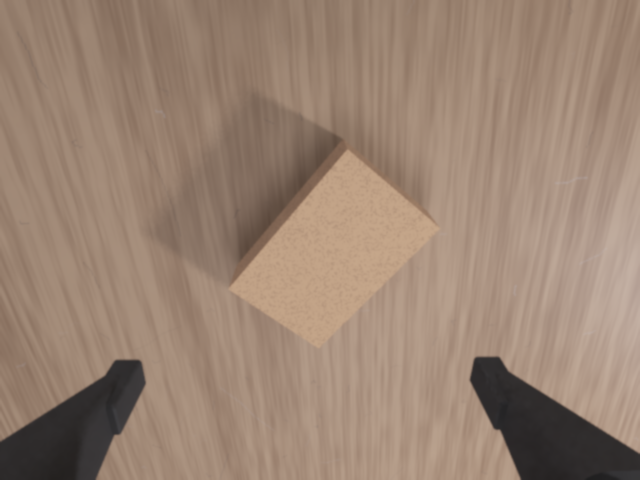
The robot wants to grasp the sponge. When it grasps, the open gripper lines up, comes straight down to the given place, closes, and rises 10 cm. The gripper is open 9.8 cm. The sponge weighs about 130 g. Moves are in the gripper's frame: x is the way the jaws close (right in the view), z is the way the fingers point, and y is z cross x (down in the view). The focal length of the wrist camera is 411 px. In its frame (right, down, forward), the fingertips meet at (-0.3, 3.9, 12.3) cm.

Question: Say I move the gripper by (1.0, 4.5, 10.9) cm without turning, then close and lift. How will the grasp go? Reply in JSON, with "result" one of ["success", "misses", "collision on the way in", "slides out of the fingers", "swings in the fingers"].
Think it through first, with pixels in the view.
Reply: Open fingertips: (243, 301) and (409, 300)
Their height above the table: 1.0 cm
Way in: clear.
The fingers overlap it by 1.7 cm from their tips.
They meet a corner or a slope.
That's too steep for friction to hold.
Answer: {"result": "slides out of the fingers"}
